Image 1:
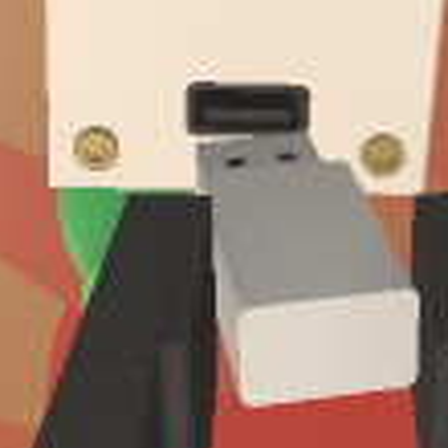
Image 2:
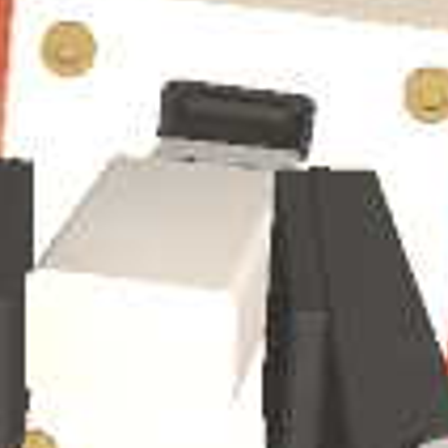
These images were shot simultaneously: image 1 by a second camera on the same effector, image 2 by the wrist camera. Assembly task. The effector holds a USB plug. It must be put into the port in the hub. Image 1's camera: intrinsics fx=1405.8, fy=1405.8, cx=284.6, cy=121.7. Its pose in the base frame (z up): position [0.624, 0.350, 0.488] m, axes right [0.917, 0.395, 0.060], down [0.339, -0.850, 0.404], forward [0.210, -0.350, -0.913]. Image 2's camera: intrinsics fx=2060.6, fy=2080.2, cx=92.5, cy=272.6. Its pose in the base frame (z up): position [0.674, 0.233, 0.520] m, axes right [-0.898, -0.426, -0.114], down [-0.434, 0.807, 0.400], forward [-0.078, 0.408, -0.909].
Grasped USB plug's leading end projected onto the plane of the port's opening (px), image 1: (248, 110)
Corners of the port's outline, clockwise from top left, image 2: (171, 87), (307, 104), (300, 154), (166, 137)
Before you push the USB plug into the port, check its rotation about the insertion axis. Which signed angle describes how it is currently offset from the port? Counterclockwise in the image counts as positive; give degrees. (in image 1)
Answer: +4°
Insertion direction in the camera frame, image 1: [-0.06, -0.40, 0.91]
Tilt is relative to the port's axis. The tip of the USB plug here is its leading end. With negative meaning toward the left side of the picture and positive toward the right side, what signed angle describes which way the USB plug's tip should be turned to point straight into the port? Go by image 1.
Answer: +8°
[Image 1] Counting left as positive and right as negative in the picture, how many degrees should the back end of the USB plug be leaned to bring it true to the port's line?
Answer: 8°
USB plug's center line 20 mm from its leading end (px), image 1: (289, 247)
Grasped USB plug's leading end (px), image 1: (252, 155)
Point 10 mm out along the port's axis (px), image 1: (250, 147)
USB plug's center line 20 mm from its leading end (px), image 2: (179, 254)
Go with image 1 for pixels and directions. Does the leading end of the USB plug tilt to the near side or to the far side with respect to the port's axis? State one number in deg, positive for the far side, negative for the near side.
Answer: -1
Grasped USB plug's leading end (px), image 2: (228, 168)
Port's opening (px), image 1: (247, 110)
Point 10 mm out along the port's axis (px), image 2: (230, 159)
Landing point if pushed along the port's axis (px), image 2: (235, 121)
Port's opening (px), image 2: (236, 121)
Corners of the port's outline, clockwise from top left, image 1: (193, 89), (303, 92), (300, 131), (192, 128)
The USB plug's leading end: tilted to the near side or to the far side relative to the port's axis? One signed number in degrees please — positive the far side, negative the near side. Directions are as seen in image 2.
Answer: 0
